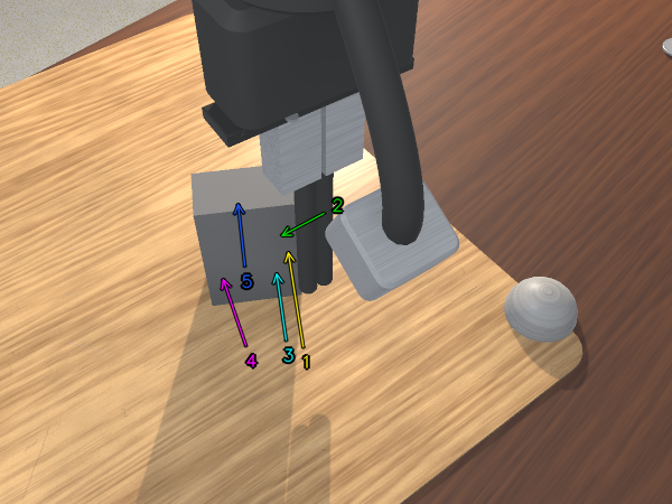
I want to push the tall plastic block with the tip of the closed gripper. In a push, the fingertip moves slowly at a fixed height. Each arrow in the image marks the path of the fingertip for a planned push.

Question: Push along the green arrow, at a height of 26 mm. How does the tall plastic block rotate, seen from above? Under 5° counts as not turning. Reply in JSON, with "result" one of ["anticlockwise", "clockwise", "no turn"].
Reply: {"result": "no turn"}
